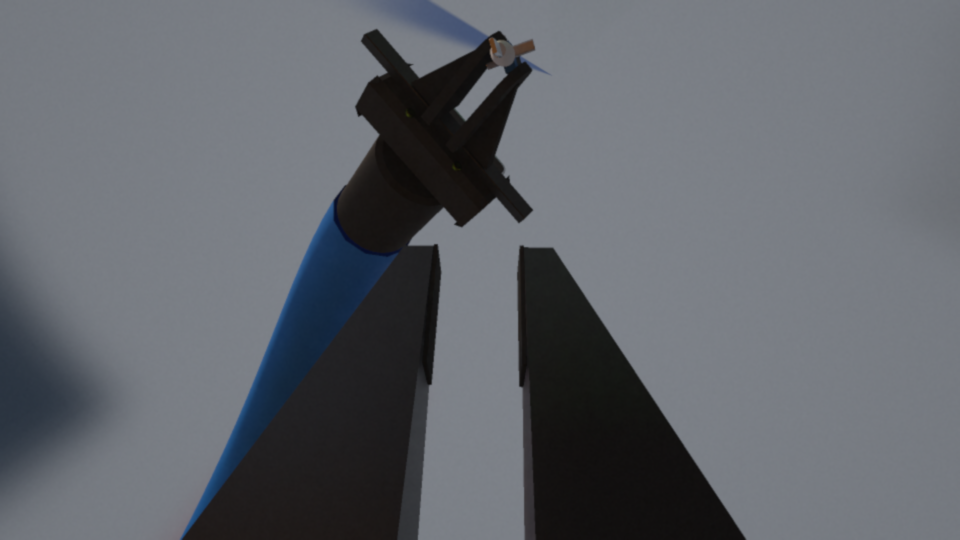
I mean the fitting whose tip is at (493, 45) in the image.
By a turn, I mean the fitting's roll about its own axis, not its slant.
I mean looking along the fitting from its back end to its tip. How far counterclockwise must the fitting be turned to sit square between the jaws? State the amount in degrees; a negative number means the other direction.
-25
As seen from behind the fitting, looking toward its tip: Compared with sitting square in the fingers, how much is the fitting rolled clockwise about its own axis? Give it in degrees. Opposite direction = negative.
-25
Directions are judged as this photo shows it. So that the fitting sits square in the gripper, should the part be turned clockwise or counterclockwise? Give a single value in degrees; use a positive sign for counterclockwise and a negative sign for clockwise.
25
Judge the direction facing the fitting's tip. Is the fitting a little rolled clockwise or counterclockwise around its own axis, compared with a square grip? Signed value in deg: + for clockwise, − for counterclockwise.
25
